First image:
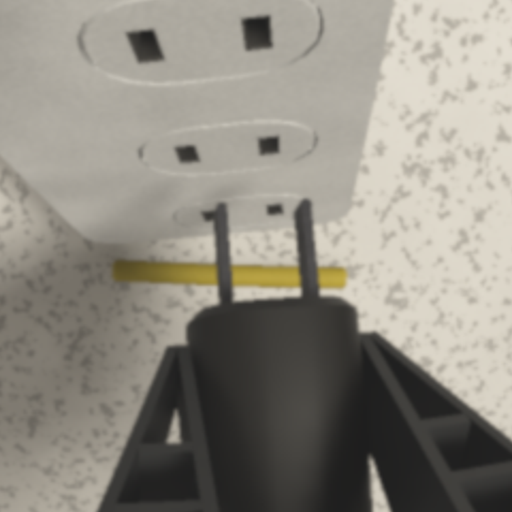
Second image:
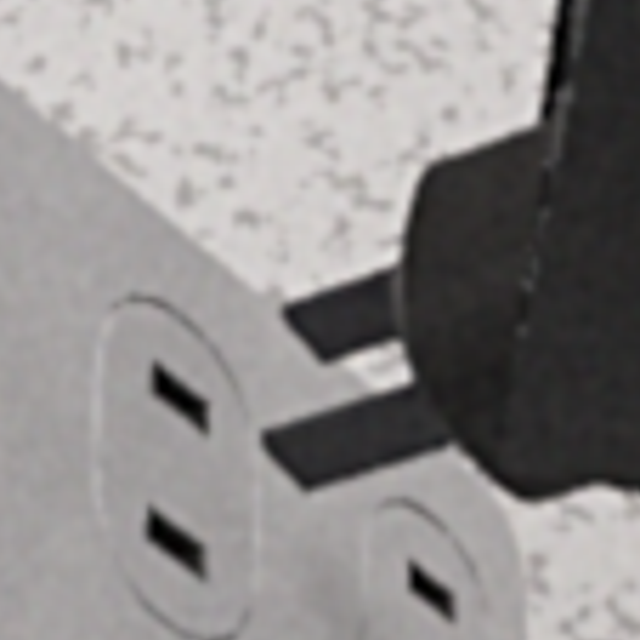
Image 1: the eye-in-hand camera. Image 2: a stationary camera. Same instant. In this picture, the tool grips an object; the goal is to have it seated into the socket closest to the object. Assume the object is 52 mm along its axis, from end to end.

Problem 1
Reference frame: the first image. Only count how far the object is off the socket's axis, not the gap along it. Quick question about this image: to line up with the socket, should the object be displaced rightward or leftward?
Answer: It should be displaced leftward.
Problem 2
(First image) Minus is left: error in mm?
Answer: 4 mm
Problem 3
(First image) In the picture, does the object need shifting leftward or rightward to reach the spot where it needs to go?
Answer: It needs shifting leftward.
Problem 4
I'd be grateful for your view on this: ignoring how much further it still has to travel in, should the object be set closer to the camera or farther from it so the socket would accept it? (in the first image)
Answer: closer
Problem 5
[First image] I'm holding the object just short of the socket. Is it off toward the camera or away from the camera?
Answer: It's off away from the camera.
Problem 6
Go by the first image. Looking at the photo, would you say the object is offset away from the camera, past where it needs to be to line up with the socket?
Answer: Yes
